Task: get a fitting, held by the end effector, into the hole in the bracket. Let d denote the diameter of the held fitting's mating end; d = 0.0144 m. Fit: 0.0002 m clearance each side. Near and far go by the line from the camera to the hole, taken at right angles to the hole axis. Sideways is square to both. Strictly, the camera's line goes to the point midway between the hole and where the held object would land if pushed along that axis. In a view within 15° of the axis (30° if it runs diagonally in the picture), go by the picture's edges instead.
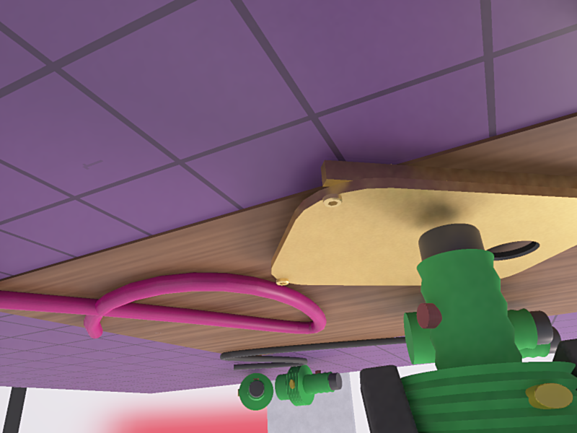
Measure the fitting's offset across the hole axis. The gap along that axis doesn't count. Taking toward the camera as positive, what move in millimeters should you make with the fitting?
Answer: -32.9 mm
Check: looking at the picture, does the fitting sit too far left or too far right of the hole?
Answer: Too far left
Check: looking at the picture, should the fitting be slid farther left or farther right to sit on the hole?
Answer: Farther right
